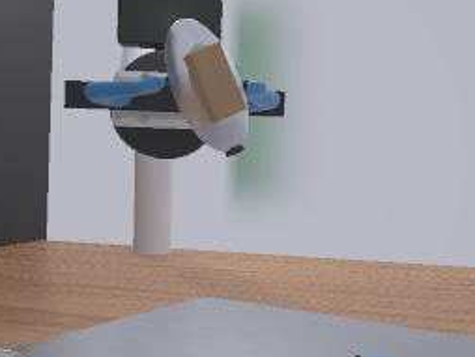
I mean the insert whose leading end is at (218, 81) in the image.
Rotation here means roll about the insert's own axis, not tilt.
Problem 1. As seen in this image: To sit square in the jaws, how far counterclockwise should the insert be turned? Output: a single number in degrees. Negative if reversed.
-25
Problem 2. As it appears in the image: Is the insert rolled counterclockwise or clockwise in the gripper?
Counterclockwise
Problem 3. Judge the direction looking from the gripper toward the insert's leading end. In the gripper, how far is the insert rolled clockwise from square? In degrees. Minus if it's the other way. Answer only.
25
